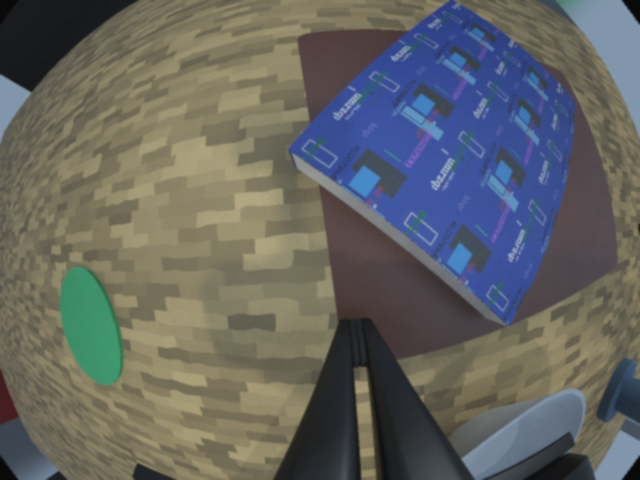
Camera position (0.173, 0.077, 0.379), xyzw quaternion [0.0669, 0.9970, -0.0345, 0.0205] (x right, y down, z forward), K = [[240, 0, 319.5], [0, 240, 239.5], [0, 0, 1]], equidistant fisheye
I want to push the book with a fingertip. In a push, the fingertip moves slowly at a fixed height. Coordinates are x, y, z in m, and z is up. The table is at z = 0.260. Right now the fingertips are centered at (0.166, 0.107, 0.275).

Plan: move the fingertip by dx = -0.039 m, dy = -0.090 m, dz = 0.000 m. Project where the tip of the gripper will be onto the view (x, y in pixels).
(403, 122)

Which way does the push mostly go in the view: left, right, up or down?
up

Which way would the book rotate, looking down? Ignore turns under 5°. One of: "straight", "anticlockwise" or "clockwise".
clockwise
